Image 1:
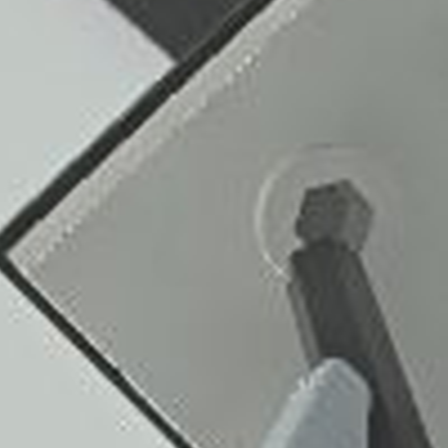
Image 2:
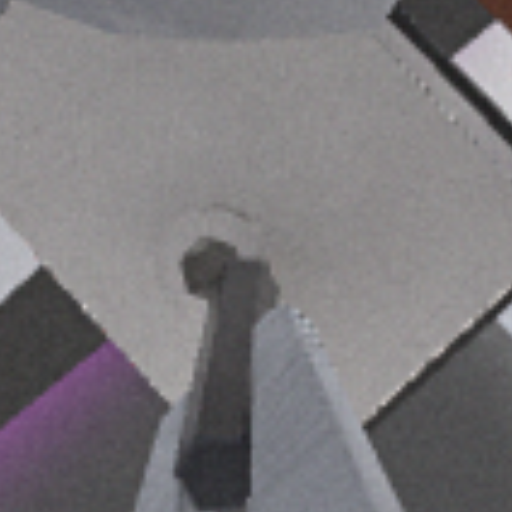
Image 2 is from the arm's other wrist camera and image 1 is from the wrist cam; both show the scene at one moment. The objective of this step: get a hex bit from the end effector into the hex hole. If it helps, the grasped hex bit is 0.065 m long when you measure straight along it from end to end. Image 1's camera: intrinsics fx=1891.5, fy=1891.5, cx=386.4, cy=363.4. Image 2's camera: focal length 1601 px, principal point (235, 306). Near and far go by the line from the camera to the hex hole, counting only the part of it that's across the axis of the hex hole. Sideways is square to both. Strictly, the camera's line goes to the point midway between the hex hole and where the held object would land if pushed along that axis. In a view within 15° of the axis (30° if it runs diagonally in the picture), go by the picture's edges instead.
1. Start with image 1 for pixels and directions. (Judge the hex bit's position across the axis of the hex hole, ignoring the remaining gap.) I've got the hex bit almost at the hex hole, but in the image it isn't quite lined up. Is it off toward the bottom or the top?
bottom
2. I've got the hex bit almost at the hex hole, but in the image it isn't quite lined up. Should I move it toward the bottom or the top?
top
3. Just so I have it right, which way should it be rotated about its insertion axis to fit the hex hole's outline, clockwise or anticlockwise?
Clockwise
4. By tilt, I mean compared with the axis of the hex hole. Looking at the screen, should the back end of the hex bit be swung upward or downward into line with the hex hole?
upward
